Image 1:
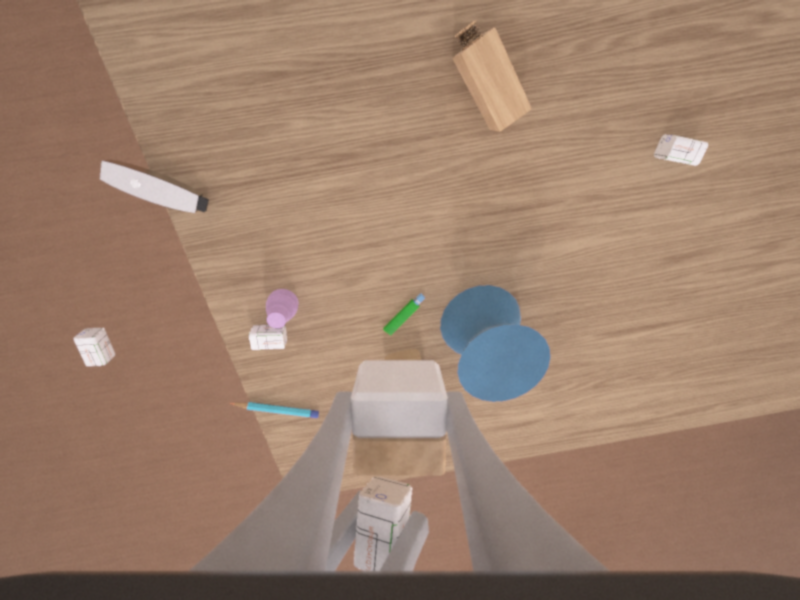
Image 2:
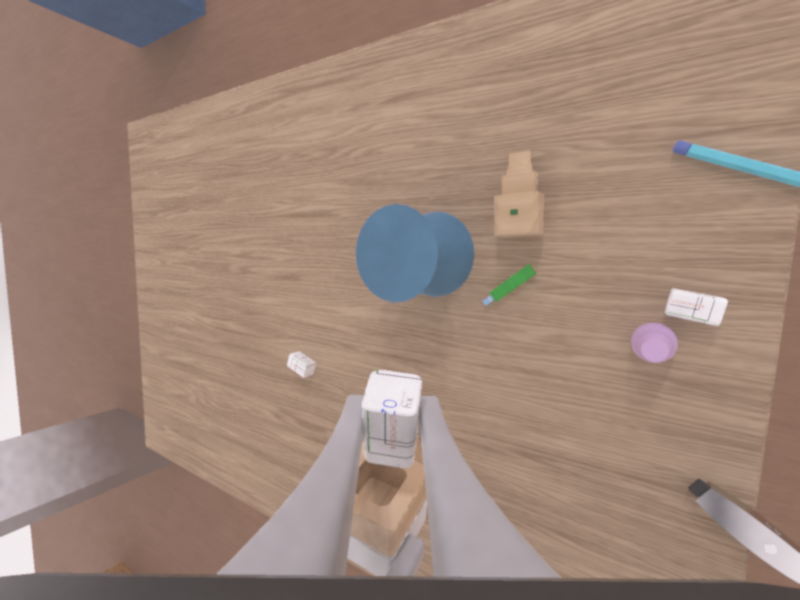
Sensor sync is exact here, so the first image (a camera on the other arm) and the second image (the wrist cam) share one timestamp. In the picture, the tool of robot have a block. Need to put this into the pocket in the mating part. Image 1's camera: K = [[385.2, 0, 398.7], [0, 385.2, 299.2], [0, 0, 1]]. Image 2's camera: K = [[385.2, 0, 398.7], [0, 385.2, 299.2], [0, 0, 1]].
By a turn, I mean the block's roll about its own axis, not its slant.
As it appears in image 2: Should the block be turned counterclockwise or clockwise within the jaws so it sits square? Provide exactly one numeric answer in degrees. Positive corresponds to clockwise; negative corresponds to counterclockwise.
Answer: -9
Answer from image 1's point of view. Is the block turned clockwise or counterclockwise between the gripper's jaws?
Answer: Counterclockwise
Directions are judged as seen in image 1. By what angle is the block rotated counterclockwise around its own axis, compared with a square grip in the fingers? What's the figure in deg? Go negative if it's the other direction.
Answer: 9
